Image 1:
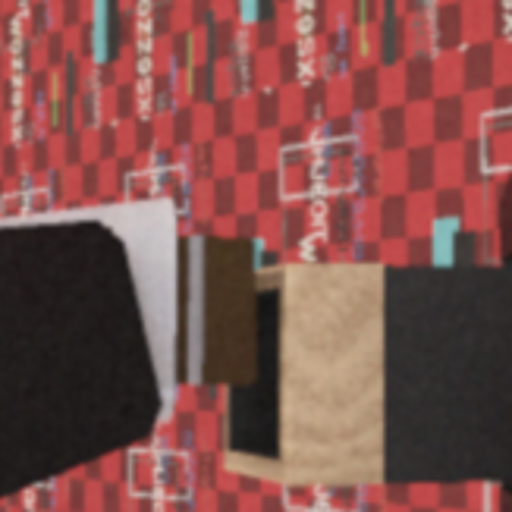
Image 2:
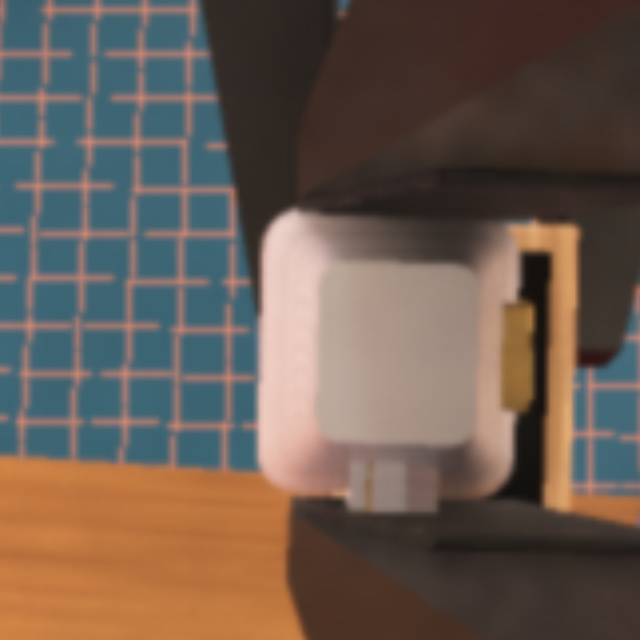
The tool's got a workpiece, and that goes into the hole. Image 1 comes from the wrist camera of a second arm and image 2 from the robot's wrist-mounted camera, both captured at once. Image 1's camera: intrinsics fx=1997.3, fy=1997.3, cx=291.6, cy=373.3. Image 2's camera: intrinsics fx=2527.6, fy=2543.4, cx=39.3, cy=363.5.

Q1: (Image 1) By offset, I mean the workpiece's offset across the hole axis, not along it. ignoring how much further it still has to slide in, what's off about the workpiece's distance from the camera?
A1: it's too close
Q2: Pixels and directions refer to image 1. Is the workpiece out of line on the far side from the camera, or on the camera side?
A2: On the camera side, 2 mm.
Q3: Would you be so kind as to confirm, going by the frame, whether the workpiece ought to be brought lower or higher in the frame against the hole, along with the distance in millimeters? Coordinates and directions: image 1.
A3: Lower, 5 mm
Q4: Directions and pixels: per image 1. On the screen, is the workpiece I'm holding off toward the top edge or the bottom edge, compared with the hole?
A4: top
